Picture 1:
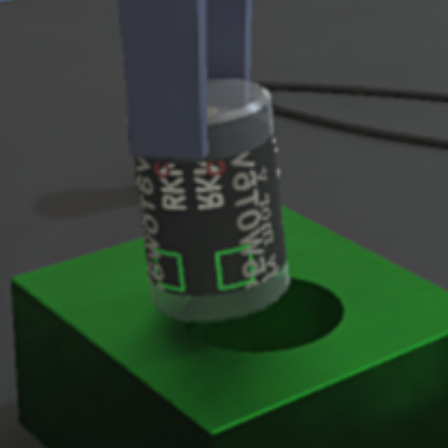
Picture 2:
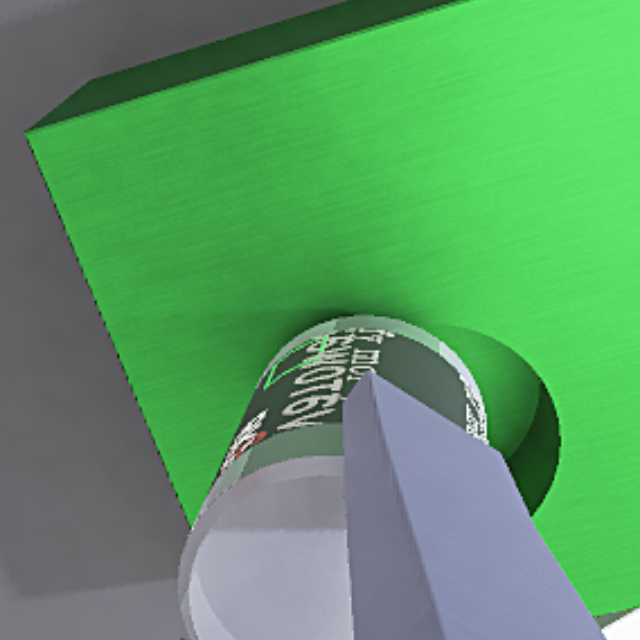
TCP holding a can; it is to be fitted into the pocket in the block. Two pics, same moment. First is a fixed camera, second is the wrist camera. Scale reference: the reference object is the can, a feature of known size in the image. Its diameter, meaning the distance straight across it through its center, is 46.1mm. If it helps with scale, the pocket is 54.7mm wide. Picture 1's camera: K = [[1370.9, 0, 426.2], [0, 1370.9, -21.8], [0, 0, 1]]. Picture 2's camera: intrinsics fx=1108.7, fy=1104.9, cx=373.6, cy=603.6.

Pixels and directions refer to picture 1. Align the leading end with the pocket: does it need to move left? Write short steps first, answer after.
Leading end at [221, 293], pocket at [263, 312]
Gap along the axis ≈ 5.6 mm
Pushed straight in, it lands at [221, 308]
Its miss has a component of 41.9 px left
Scale that way ≈ 2.99 px/mm
Offset = 41.9 / 2.99 = 14.0 mm
Final answer: no

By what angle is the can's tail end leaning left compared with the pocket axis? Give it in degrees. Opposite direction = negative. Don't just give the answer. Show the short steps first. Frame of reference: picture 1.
Leading end at [221, 293]
30 mm back along its center line: [211, 210]
If it were straight, that would be at [219, 210]
The difference has a component of 8.0 px left
At about 3.05 px/mm, that's 8.0 / 3.05 = 2.6 mm
Its tail end leans asin(2.6 / 30) = 5° that way, so its leading end points right
Final answer: 5

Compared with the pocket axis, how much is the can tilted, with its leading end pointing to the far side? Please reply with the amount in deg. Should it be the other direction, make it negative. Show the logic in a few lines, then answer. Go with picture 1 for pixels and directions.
Leading end at [221, 293]
30 mm back along its center line: [211, 210]
If it were straight, that would be at [219, 210]
The difference has a component of 0.9 px to the far side
At about 1.2 px/mm, that's 0.9 / 1.2 = 0.8 mm
Its tail end leans asin(0.8 / 30) = 2° that way, so its leading end points to the near side
Final answer: -2

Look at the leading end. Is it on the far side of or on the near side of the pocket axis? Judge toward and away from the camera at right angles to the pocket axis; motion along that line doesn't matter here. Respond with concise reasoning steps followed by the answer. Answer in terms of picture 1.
Picture 1: leading end at [221, 293], pocket at [263, 312]
Picture 2: leading end at [368, 428], pocket at [427, 452]
Let g be the gap along the axis, d the offset away from picture 1's camera, and s the offset to the right in picture 1
s ≈ -14.0 mm
In picture 1 it looks 6.7 mm out along the axis: 0.89 g + 0.46 d + 0.01 s = 6.7
In picture 2 it looks -6.1 mm out along the axis: 0.44 g - 0.81 d + 0.39 s = -6.1
Solving: g = 5.7 mm, d = 3.9 mm
Final answer: far side
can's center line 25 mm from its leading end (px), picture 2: [358, 481]
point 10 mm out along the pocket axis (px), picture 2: [429, 475]
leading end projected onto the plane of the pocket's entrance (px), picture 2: [368, 416]
